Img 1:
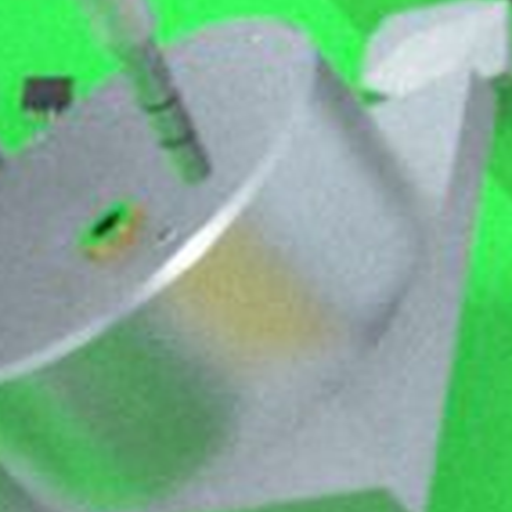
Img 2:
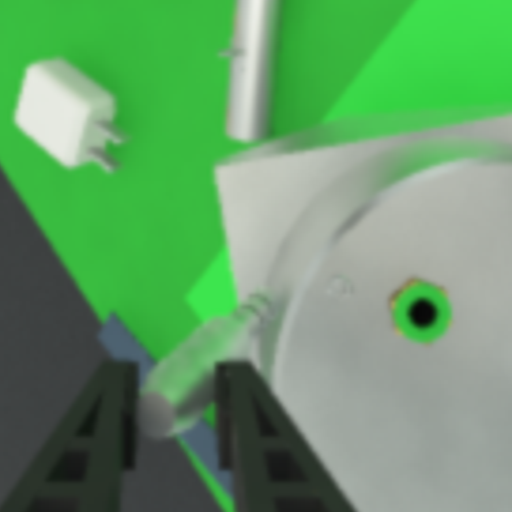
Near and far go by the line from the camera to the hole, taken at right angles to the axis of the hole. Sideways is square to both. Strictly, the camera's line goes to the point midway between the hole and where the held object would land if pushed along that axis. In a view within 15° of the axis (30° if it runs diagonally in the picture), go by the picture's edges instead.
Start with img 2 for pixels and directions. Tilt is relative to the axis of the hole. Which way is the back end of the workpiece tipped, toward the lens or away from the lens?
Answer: Toward the lens
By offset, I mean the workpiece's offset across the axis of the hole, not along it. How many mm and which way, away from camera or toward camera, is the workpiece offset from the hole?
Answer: 22.6 mm toward the camera.
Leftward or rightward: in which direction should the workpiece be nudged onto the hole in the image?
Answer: Rightward
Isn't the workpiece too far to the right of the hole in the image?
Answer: No
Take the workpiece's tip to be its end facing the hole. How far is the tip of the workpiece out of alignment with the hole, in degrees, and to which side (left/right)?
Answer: 17 degrees, right
